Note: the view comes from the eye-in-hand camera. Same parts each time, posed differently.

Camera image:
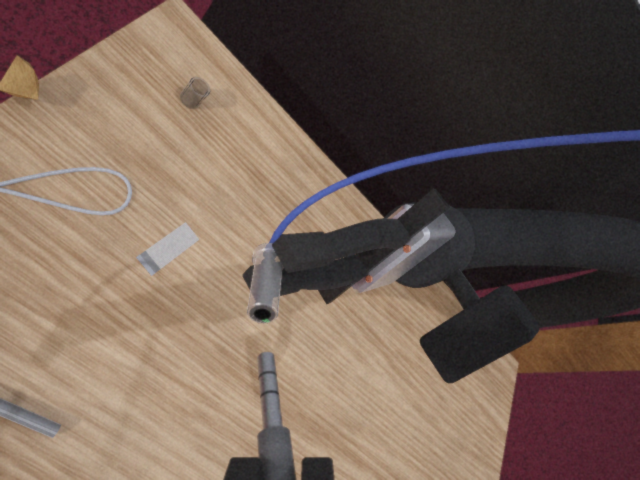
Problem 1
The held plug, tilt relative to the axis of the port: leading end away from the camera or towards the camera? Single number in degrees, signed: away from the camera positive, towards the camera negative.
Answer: 2.2

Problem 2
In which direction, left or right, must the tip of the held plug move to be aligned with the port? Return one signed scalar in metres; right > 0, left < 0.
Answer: -0.0030

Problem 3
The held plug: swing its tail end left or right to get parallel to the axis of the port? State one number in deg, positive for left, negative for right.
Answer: 9.9
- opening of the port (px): (262, 314)
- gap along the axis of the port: 0.0198 m

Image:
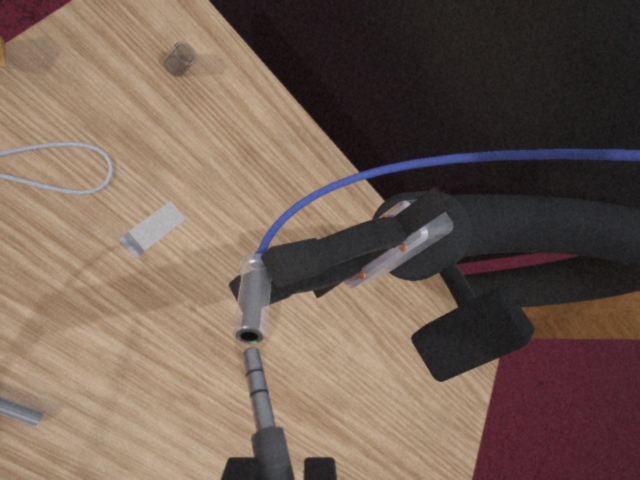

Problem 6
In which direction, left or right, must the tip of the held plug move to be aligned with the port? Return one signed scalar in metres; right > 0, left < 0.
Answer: -0.0010

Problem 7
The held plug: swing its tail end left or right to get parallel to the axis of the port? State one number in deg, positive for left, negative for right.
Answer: 15.9
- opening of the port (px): (249, 336)
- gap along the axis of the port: 0.0083 m
